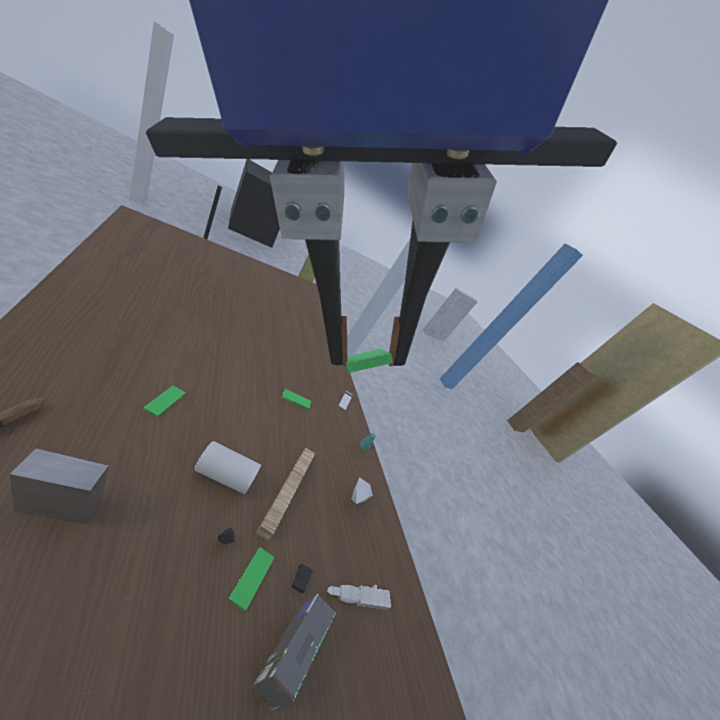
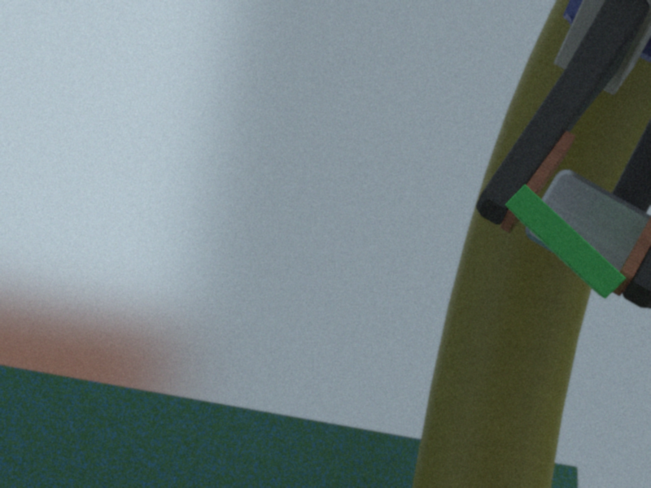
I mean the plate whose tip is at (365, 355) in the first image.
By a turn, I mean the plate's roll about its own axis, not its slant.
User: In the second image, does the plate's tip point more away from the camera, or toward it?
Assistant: Toward
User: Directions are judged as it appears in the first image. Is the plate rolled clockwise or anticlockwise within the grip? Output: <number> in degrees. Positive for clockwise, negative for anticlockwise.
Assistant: -14
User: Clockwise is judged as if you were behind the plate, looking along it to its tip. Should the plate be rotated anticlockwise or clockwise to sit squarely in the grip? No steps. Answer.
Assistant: Clockwise
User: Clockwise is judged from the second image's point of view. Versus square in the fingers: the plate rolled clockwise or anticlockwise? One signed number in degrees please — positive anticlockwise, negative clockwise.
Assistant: -14
